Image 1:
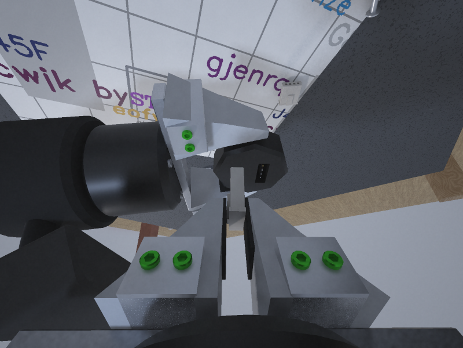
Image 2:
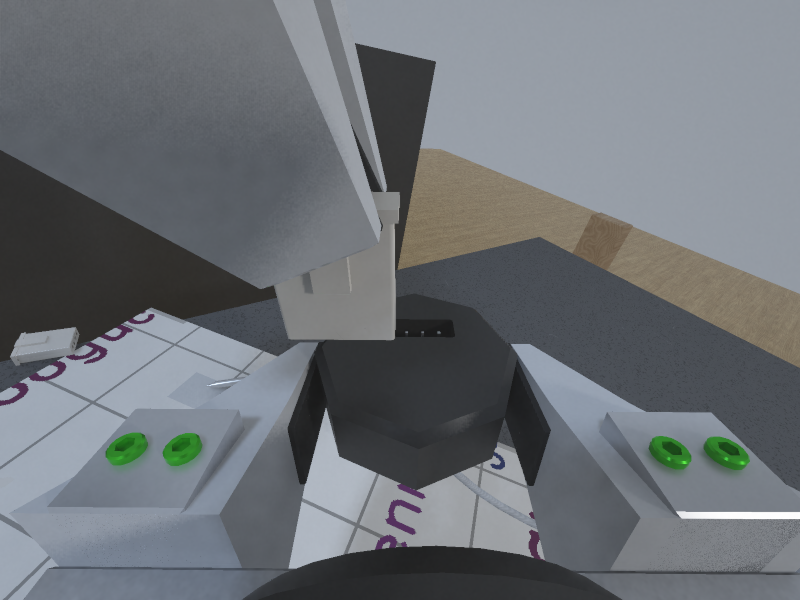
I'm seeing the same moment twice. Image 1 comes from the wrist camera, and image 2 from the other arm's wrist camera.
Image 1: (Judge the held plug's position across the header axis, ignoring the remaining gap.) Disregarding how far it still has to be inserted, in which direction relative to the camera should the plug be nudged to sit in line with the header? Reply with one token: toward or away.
away

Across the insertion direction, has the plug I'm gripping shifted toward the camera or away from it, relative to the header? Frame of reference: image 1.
It has shifted toward the camera.

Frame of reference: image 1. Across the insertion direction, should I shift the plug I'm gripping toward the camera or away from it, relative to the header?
I should shift it away from the camera.

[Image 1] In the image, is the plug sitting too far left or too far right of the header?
Left

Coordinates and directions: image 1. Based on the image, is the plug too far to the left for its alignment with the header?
Yes

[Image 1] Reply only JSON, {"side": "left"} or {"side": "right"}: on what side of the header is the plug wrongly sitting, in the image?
{"side": "left"}
